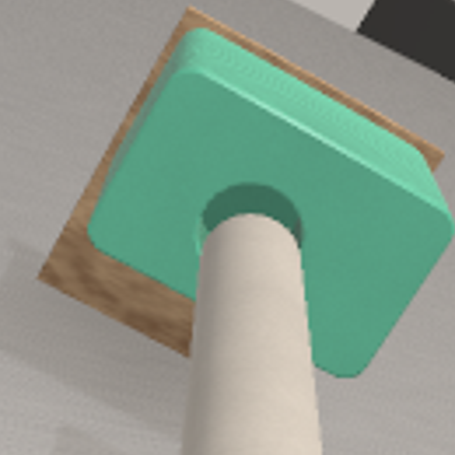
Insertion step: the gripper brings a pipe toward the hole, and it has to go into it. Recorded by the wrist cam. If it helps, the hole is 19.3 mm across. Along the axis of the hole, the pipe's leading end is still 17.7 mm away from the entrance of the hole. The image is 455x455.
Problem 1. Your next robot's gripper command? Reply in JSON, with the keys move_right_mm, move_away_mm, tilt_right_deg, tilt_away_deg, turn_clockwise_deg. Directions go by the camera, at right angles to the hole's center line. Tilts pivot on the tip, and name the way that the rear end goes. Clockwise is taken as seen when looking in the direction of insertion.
{"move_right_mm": 0.0, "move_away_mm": 0.6, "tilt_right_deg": 0, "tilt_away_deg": 0, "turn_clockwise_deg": 0}
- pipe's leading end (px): (250, 262)
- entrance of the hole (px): (250, 235)
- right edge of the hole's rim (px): (302, 234)
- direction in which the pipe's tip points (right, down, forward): [0.00, -0.47, 0.88]
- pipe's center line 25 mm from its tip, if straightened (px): (250, 312)
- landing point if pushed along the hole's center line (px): (250, 232)
